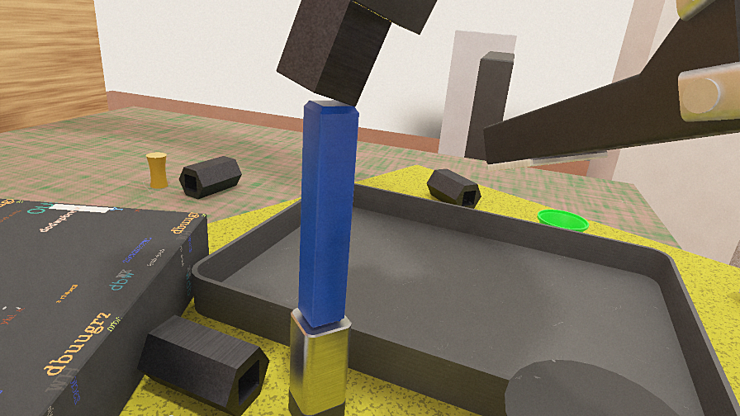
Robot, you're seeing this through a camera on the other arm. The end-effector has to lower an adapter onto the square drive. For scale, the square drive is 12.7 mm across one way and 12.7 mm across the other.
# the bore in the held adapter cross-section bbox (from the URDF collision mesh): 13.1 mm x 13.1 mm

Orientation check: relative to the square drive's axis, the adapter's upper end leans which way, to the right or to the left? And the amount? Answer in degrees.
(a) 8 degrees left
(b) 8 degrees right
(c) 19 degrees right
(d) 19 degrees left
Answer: c

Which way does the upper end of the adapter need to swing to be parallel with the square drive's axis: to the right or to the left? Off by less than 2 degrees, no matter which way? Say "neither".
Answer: Left

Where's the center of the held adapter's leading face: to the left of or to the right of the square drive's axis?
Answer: Left

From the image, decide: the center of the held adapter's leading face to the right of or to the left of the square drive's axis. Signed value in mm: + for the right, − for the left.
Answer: -4.0

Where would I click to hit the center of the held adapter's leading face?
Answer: (318, 86)

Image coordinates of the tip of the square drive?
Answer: (331, 103)

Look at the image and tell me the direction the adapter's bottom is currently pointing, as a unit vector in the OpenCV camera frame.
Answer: [-0.41, 0.85, 0.33]

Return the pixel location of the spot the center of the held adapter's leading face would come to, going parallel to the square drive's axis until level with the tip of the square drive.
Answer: (317, 100)

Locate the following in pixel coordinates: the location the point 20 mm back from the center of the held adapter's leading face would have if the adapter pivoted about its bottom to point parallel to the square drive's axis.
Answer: (321, 12)
